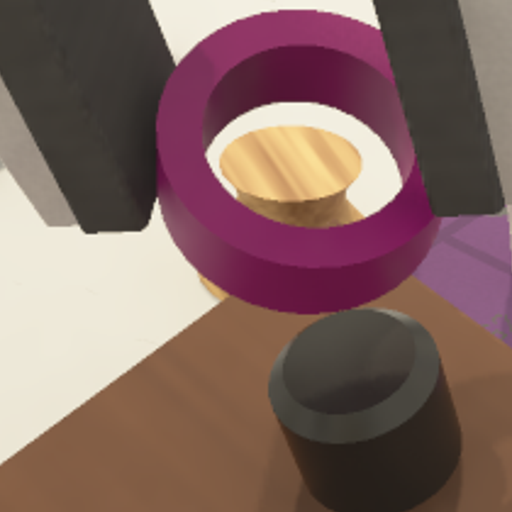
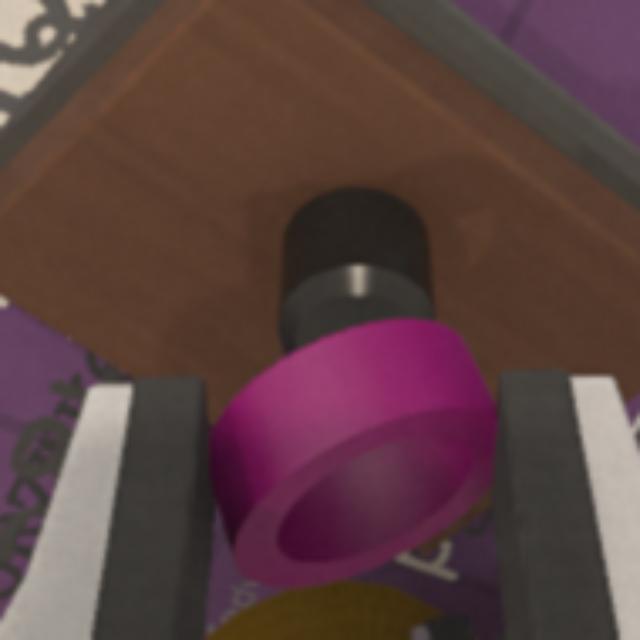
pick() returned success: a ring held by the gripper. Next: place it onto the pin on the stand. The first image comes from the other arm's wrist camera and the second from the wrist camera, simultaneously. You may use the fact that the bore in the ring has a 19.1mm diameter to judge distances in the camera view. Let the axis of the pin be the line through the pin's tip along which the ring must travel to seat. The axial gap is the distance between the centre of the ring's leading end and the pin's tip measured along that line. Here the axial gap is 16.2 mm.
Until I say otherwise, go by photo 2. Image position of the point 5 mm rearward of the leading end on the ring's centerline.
(358, 456)
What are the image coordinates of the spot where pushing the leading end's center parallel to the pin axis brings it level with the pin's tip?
(339, 285)
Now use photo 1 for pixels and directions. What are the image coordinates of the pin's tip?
(348, 360)
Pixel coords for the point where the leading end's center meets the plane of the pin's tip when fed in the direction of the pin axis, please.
(342, 301)
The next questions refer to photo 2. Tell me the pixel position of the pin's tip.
(357, 341)
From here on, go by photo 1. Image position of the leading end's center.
(302, 187)
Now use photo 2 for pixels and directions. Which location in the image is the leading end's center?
(339, 408)
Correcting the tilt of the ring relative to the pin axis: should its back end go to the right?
no
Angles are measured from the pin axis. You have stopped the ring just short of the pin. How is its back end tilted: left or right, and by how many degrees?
Right, 21°
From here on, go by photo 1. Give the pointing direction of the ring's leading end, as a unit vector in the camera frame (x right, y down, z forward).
[-0.19, 0.40, 0.90]
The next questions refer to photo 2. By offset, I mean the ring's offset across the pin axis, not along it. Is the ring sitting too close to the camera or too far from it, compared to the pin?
Too close
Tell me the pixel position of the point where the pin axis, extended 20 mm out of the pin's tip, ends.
(360, 500)
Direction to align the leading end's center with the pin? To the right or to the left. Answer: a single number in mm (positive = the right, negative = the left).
1.9
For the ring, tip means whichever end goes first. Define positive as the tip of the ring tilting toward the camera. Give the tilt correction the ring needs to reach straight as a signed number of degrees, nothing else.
-14
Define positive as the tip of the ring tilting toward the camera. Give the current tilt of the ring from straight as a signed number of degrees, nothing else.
14
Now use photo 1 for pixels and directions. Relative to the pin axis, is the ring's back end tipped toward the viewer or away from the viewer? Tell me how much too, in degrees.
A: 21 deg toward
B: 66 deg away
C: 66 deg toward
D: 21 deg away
A
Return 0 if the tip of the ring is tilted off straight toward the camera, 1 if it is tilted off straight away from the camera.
1
